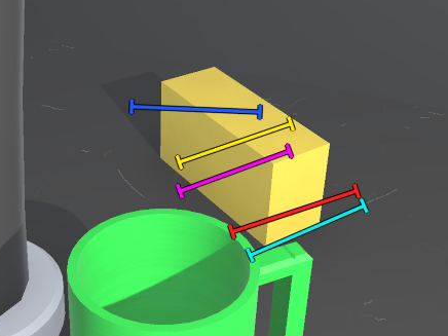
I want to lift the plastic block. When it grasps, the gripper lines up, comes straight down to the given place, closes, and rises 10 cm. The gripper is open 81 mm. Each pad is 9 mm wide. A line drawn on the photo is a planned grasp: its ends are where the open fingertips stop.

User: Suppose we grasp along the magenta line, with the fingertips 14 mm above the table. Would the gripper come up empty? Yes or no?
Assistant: No
